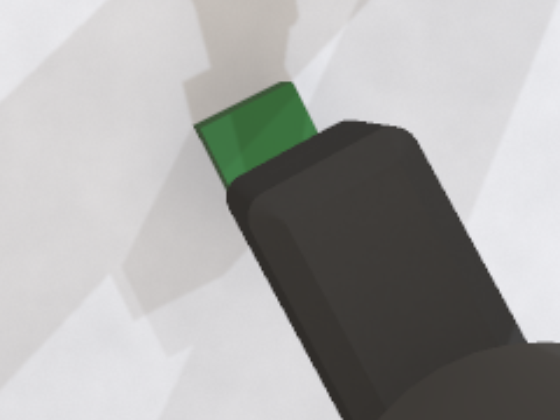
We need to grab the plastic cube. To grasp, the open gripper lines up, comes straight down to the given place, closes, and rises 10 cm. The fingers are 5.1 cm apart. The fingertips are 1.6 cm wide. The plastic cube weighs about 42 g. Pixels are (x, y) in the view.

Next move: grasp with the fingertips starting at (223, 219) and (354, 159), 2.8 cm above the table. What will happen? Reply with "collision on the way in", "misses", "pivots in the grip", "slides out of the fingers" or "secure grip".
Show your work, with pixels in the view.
Way in: clear.
The fingers overlap it by 0.8 cm from their tips.
Width at the pads: 3.6 cm
Once gripped, the pads press on it head-on.
Weight: about 42 g
Center of mass: (263, 149), 1.5 cm horizontally from the middle of where it's gripped
The pads can hold that.
Answer: secure grip
